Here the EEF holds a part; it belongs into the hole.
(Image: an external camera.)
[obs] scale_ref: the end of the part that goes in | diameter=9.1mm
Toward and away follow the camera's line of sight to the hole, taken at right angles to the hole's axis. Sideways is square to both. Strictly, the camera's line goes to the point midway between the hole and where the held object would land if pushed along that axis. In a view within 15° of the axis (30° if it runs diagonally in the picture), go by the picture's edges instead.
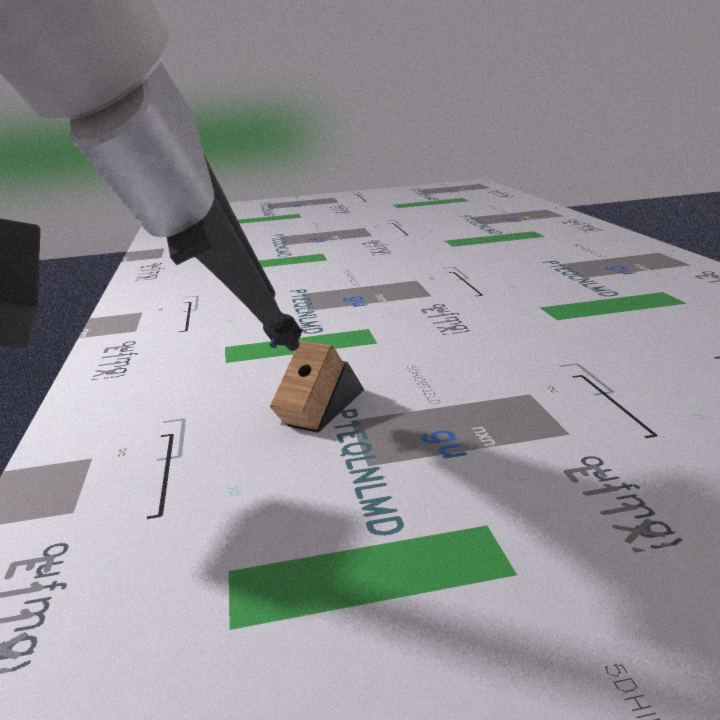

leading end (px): (294, 346)
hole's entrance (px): (304, 370)
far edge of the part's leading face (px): (291, 343)
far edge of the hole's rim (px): (301, 366)
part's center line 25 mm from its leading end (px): (278, 324)
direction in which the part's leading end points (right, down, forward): [0.31, 0.53, 0.79]
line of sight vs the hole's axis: 40°
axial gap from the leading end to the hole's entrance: 28.3 mm
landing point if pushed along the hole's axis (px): (309, 368)
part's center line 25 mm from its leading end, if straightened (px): (278, 324)

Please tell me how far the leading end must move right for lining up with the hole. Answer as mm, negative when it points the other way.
-3.8

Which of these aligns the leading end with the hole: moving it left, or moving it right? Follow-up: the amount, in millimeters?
left, 3.8 mm
